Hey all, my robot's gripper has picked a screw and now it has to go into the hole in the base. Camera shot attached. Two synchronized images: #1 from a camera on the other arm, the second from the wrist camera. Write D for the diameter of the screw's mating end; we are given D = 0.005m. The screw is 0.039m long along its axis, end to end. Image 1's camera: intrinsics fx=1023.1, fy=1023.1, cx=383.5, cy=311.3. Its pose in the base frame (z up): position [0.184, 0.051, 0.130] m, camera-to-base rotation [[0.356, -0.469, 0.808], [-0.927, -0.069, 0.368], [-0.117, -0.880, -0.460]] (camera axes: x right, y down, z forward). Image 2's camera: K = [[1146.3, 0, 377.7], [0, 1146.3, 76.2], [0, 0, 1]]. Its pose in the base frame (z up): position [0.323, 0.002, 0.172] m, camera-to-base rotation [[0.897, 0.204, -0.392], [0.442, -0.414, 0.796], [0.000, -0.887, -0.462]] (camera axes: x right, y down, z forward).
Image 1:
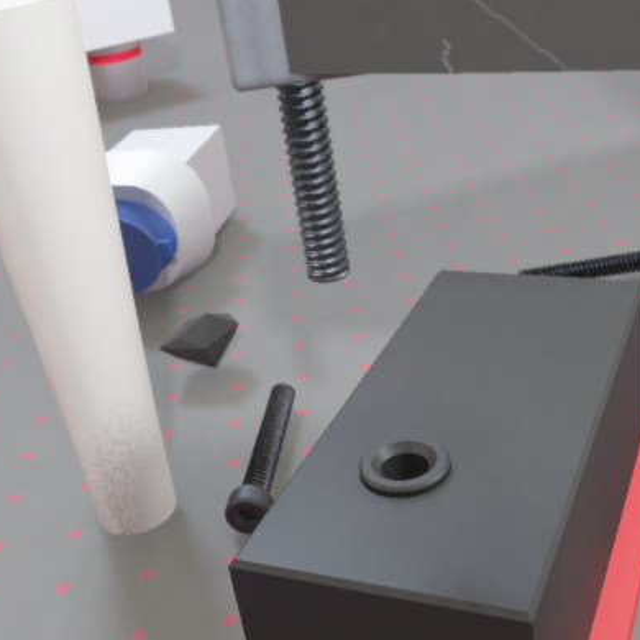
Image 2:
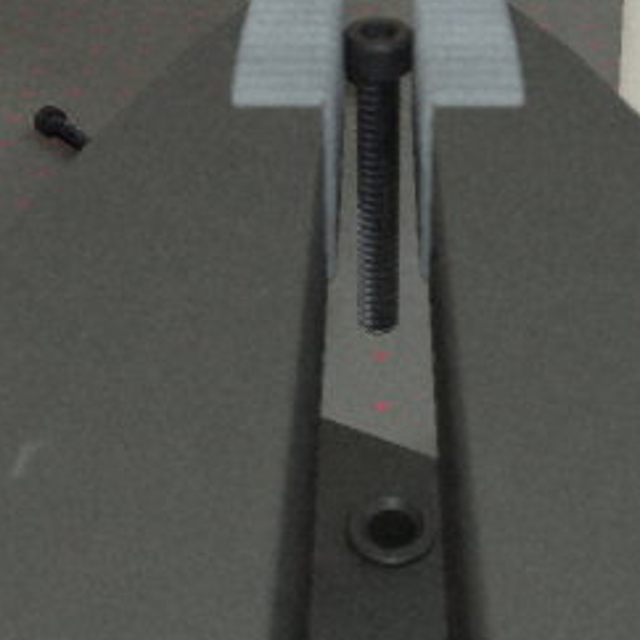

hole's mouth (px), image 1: [403, 460]
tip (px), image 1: [328, 274]
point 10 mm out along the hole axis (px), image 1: [394, 392]
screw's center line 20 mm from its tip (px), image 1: [301, 97]
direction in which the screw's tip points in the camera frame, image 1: [0.12, 0.88, 0.46]
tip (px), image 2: [378, 322]
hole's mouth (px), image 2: [391, 522]
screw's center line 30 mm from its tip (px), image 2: [378, 102]
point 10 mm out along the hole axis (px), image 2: [391, 464]
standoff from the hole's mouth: 27.5 mm
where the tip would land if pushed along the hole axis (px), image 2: [378, 488]
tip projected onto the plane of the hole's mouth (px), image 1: [360, 475]
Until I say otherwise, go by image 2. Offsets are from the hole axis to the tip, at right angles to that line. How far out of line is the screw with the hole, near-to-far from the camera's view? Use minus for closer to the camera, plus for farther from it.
+5.6 mm
